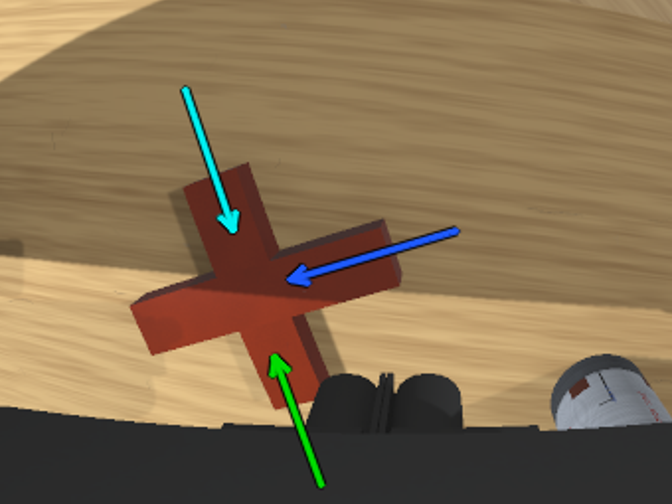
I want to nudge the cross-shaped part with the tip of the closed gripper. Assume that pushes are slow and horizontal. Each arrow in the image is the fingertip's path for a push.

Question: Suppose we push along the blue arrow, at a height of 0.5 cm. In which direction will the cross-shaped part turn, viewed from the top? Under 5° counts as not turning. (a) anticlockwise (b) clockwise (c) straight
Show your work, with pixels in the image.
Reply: The push goes from (455, 231) to (290, 279).
In the image, it goes mostly left.
The center of mass is at (259, 290).
The push's line passes through the center of mass.
Pushing left, through the center of mass, slides it with almost no turn.
Answer: c
